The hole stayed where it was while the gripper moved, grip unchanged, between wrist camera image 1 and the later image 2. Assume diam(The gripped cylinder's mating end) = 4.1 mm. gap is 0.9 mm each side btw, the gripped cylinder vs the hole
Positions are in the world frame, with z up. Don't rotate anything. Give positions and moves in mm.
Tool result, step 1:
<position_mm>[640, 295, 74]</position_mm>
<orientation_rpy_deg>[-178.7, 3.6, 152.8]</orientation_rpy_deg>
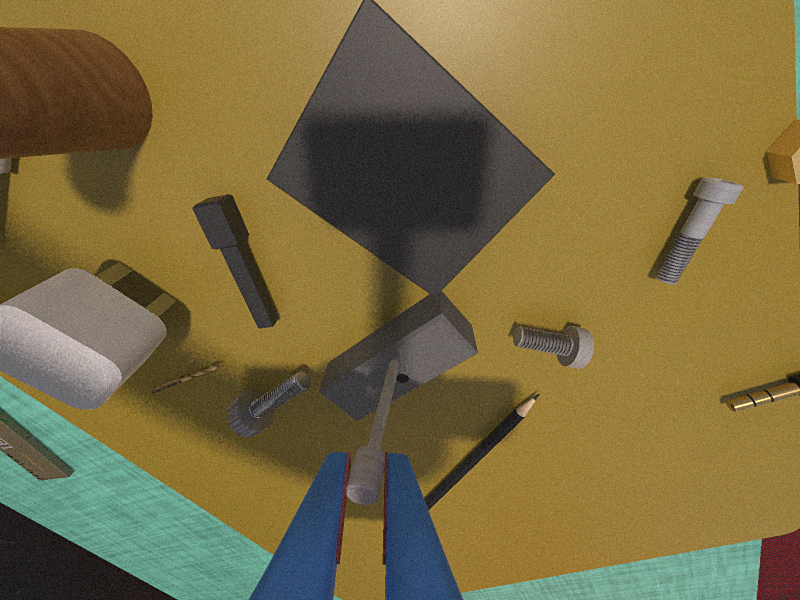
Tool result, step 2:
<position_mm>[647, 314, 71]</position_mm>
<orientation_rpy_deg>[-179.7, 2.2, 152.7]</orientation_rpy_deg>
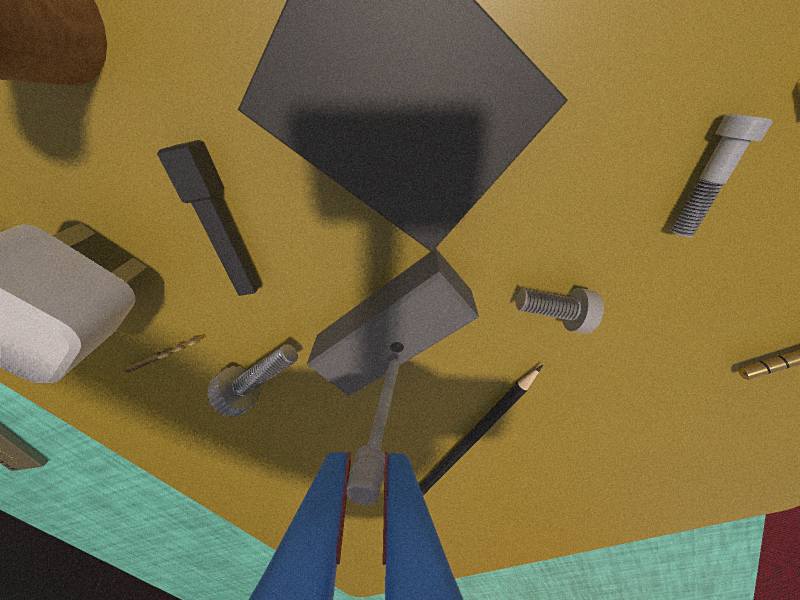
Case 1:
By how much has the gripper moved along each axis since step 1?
[7, 19, -3]

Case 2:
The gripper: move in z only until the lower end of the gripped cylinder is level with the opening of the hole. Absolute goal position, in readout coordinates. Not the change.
[647, 314, 66]
